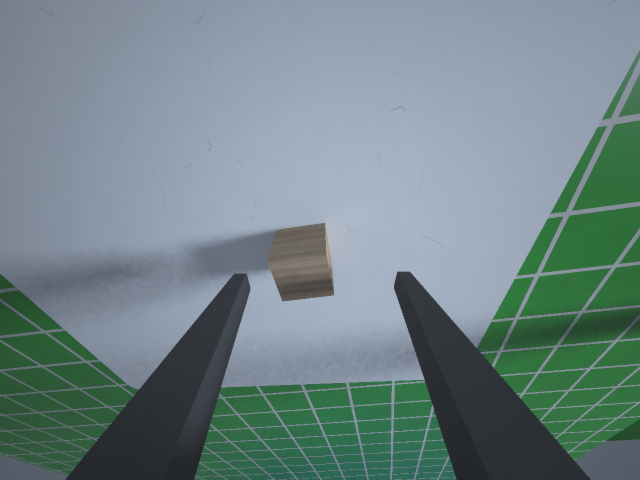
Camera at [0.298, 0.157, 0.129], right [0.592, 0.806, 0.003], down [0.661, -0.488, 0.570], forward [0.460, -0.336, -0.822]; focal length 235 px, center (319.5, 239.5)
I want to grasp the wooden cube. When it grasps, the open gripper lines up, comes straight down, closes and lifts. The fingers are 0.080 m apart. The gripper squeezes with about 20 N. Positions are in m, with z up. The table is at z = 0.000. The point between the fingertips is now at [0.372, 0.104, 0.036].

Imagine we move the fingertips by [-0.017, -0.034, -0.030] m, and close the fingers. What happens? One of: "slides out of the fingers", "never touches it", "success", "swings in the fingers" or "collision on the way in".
collision on the way in

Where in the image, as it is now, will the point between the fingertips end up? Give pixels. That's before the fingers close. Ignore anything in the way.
[265, 254]

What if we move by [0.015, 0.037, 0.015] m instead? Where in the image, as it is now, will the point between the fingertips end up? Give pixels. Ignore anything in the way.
[405, 287]

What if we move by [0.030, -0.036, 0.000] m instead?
[304, 330]

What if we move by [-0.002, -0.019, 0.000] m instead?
[293, 292]

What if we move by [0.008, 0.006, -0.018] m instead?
[337, 262]

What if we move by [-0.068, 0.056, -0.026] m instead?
[333, 84]

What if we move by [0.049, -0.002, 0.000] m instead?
[365, 325]
